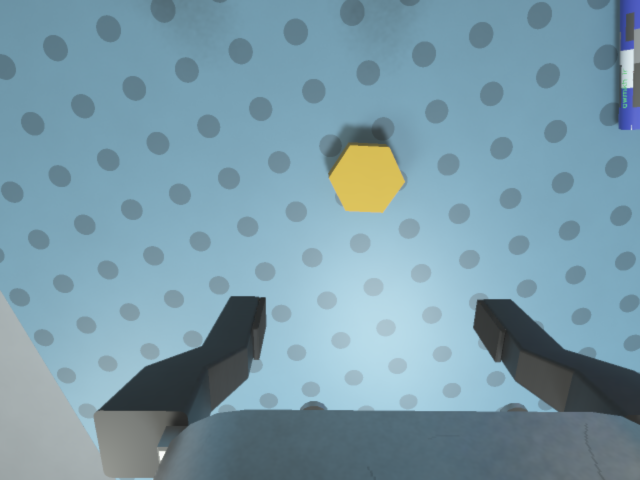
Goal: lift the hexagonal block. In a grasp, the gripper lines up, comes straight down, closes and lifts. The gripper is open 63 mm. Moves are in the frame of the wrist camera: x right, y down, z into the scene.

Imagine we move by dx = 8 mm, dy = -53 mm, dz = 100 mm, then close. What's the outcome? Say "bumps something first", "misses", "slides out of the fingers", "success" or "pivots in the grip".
success
